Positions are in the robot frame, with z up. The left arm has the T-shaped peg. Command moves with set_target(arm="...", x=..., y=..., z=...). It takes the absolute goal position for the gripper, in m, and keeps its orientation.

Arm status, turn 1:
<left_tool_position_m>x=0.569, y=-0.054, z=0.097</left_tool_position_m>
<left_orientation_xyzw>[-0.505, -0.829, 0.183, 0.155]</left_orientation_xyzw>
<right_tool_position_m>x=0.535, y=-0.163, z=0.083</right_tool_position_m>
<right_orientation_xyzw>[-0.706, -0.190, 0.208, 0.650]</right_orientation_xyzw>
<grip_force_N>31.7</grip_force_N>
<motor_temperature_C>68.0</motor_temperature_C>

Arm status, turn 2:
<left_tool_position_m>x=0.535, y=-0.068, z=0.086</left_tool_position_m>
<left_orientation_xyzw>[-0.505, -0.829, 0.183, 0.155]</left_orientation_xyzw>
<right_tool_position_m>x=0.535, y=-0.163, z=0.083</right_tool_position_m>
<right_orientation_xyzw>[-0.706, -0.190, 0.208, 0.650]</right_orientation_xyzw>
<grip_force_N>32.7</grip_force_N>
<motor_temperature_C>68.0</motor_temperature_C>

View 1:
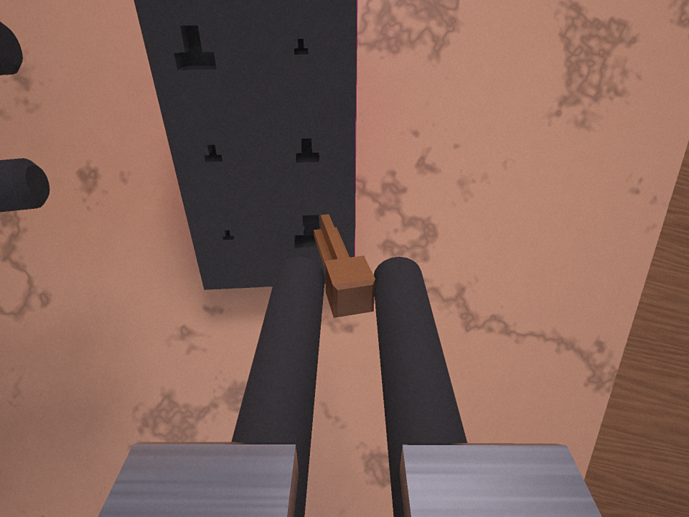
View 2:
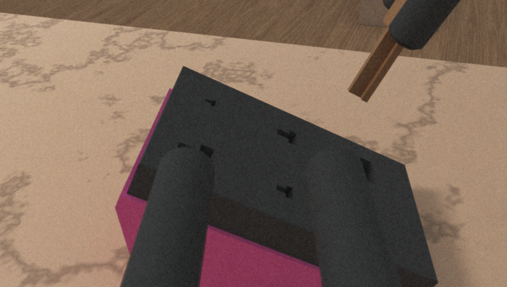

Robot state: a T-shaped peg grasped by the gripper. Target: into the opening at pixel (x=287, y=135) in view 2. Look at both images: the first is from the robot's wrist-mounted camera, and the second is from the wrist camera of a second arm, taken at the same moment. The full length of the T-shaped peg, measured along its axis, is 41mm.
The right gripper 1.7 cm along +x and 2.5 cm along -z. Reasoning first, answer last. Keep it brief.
Now at x=0.535, y=-0.163, z=0.083
Move by x=0.017, y=0.000, z=-0.025
x: 0.535 + 0.017 = 0.552
y: -0.163 + 0.000 = -0.163
z: 0.083 - 0.025 = 0.058
So: set_target(arm="right", x=0.552, y=-0.163, z=0.058)
